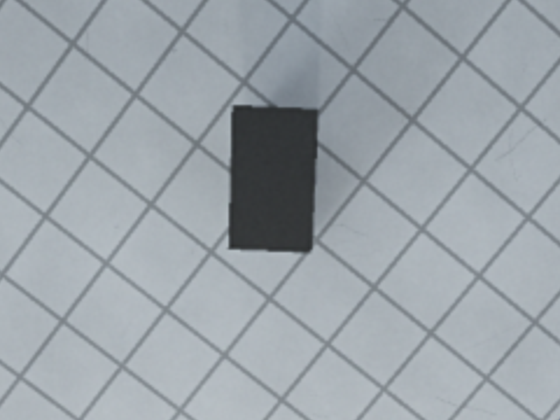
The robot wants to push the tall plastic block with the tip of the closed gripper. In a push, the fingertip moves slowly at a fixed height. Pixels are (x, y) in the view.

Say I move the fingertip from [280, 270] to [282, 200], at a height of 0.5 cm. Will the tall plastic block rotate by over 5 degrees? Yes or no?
No

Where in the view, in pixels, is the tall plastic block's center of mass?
[278, 179]

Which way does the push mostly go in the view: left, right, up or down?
up
